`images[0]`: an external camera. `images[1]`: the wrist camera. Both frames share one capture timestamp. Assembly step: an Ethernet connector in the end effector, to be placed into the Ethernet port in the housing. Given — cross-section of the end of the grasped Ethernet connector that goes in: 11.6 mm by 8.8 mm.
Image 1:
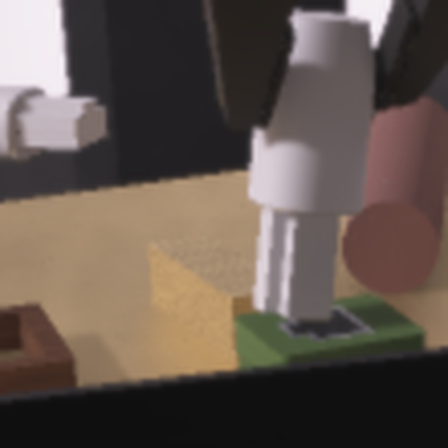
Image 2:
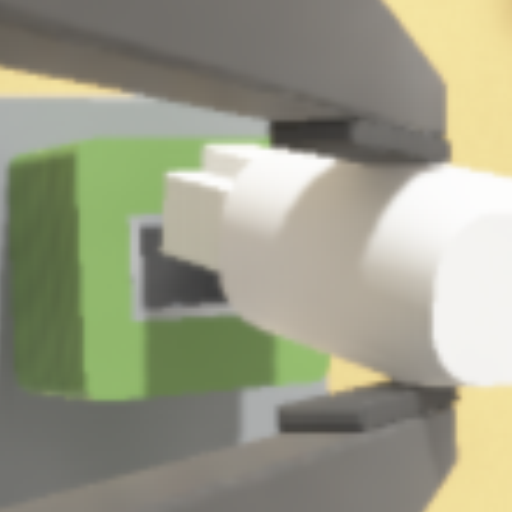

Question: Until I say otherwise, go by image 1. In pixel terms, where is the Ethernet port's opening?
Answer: [328, 323]
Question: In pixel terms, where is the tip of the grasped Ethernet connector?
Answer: [295, 311]
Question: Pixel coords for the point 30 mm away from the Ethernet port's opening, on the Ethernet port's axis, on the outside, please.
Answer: [314, 118]
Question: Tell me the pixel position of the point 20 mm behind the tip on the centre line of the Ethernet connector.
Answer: [308, 171]
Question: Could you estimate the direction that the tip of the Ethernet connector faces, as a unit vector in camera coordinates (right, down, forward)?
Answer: [-0.08, 0.98, 0.16]
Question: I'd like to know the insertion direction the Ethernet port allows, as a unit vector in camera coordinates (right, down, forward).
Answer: [0.09, 0.96, 0.27]
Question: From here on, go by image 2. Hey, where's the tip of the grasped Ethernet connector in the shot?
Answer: [225, 211]
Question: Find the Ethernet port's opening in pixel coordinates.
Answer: [208, 264]
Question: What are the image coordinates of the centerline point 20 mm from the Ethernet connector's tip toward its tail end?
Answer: [349, 247]
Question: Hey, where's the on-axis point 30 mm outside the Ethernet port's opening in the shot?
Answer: [376, 256]
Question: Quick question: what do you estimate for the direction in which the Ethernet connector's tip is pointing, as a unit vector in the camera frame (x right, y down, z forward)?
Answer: [-0.63, -0.14, 0.76]
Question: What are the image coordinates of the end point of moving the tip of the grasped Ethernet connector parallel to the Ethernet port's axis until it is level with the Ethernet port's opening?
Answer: [213, 212]
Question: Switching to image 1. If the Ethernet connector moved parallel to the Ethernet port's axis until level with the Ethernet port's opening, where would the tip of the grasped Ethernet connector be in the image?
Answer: [296, 327]
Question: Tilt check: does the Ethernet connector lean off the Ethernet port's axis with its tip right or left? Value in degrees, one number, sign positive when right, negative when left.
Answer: -9
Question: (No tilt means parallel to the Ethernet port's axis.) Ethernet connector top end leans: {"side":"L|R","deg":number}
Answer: {"side":"R","deg":9}
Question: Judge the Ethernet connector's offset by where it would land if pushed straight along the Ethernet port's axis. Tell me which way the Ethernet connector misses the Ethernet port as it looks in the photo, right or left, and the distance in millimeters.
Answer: Left, 4.5 millimeters
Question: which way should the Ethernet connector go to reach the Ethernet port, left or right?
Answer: right
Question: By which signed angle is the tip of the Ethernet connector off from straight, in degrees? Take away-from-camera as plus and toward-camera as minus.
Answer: -7°
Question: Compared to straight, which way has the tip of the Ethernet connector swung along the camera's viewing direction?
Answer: Toward the camera
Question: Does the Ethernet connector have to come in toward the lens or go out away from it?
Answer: out
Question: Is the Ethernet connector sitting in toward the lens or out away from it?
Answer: in
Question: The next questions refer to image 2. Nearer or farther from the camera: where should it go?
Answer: nearer
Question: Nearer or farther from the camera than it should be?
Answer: farther
